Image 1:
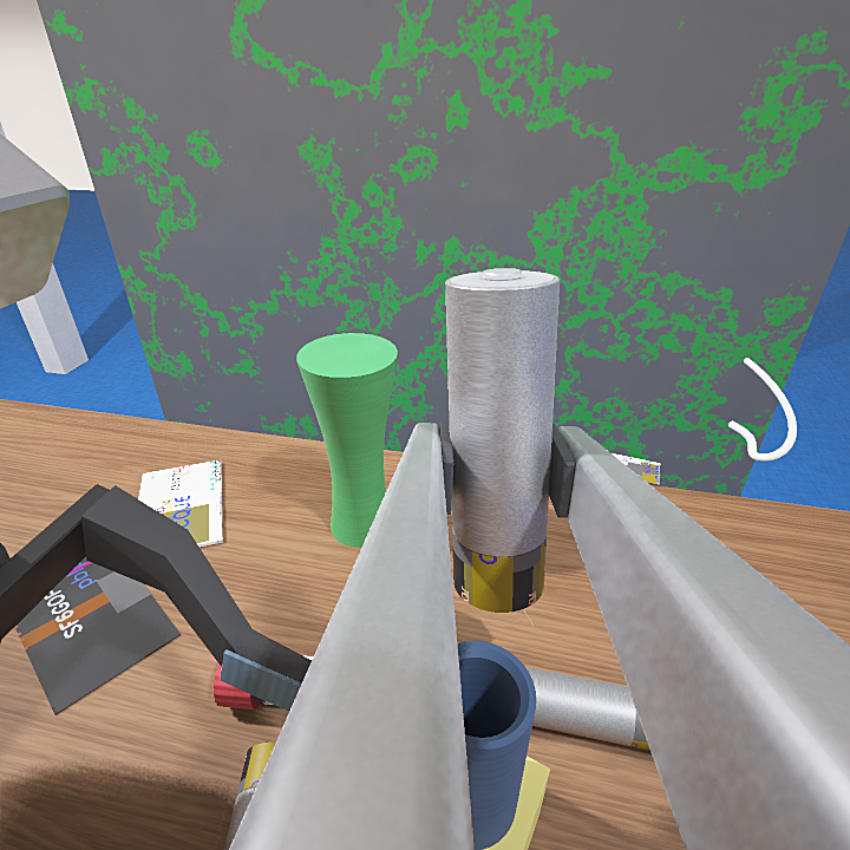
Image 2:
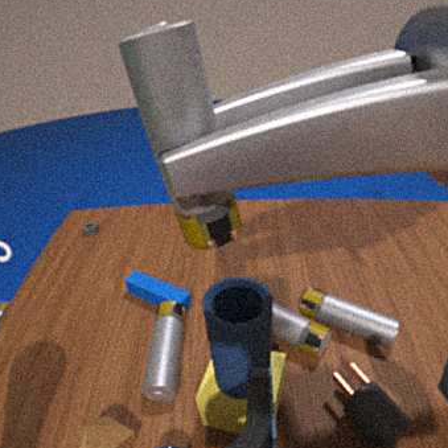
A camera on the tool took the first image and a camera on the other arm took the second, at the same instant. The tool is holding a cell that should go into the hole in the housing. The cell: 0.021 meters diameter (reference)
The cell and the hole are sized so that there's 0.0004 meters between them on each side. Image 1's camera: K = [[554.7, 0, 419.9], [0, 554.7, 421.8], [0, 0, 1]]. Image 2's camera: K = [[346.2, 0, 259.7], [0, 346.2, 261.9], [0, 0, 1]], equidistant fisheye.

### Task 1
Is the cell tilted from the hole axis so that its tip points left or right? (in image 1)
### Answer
right

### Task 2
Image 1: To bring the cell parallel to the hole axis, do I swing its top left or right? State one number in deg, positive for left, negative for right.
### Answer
-4

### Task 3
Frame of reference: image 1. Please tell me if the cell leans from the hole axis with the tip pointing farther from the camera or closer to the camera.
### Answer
closer

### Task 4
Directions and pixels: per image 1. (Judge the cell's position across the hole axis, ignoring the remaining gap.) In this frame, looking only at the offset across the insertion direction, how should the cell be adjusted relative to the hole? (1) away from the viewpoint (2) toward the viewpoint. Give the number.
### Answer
2

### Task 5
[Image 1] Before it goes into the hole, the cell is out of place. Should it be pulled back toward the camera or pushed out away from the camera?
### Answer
Pulled back

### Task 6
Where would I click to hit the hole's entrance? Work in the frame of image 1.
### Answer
[478, 690]

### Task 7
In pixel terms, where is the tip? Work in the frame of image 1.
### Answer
[498, 582]

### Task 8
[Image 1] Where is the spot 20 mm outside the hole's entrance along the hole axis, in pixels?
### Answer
[483, 642]

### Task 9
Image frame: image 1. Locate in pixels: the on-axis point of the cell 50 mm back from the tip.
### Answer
[500, 380]

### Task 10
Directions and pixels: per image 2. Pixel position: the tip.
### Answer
[213, 230]

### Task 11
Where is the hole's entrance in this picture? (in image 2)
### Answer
[237, 300]

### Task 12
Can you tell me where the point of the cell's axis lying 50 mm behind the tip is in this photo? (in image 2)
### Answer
[173, 95]

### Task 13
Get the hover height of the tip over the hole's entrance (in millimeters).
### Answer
33 mm

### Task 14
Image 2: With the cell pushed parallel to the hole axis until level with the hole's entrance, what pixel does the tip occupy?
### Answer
[219, 297]

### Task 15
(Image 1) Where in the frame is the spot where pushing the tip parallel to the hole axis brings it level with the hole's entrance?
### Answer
[489, 666]

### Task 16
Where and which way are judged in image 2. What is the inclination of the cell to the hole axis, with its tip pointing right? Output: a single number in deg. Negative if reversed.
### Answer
10

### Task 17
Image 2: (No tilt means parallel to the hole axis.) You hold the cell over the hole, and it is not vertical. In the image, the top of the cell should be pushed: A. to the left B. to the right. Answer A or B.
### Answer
B
